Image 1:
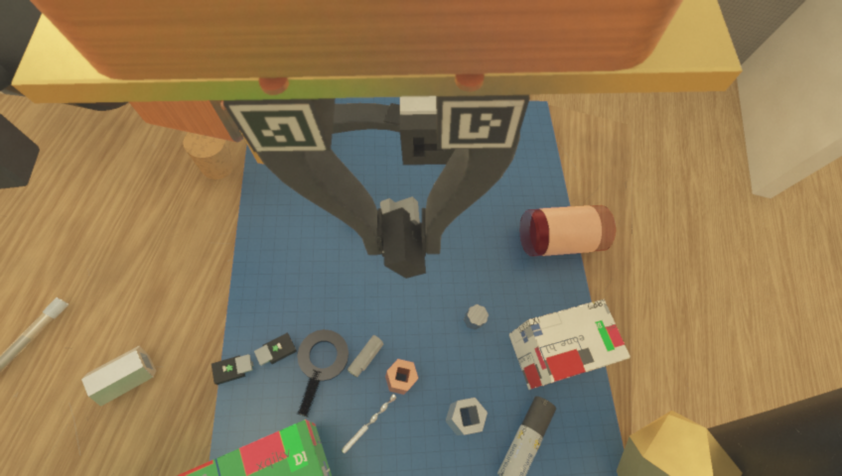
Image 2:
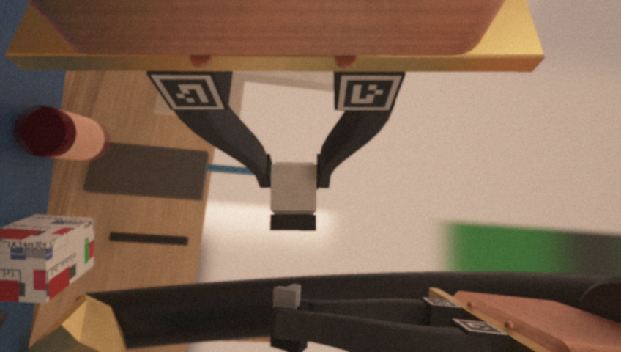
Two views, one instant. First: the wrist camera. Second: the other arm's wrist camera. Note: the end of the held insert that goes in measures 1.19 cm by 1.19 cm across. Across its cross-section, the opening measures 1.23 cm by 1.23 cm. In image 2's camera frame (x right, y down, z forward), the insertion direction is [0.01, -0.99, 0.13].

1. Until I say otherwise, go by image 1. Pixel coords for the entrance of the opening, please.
(428, 148)
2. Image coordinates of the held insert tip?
(401, 203)
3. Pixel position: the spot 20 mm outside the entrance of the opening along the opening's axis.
(428, 188)
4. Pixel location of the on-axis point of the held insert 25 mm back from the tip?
(405, 263)
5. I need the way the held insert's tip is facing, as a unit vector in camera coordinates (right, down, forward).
[-0.07, -0.89, 0.44]
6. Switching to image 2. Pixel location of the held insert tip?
(291, 286)
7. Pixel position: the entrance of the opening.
(294, 230)
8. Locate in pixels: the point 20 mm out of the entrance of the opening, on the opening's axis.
(293, 270)
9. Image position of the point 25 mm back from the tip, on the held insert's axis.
(289, 341)
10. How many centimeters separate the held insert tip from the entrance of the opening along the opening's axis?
2.62 cm
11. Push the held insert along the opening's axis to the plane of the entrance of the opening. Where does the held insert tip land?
(292, 230)
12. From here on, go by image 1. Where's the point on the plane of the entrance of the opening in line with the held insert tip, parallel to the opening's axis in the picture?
(403, 149)
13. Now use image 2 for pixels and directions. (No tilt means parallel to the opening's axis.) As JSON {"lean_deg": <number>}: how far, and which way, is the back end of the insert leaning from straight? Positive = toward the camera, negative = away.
{"lean_deg": -4}
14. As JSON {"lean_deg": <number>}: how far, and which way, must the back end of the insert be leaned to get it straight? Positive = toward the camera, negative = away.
{"lean_deg": 4}
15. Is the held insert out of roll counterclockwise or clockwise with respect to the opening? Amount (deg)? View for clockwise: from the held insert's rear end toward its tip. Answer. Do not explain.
counterclockwise, 27°
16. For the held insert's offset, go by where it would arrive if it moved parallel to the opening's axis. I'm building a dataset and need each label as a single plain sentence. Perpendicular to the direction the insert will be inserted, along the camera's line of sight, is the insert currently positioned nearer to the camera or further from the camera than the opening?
It is positioned nearer to the camera.
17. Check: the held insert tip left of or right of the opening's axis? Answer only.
left
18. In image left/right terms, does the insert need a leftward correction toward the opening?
No
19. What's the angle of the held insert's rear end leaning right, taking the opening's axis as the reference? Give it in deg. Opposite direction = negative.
-2
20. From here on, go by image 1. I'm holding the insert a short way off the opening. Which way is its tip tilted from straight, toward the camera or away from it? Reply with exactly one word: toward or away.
toward
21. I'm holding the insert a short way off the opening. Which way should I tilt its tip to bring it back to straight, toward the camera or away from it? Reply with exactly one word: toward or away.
away
